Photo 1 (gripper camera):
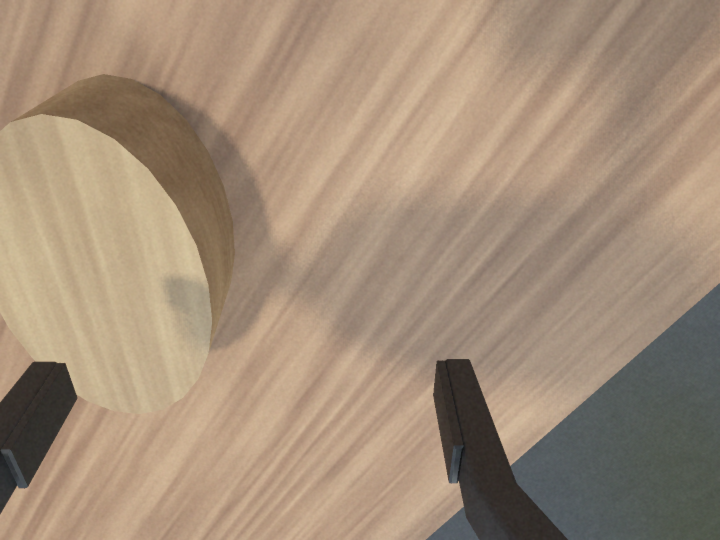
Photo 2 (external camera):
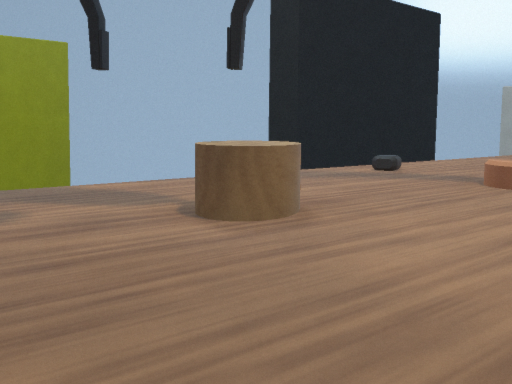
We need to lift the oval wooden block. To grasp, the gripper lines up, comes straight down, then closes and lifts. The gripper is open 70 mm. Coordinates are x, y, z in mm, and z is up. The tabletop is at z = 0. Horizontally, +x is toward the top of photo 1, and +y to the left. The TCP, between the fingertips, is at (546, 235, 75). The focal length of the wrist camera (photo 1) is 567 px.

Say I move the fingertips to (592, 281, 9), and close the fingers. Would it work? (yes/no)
no
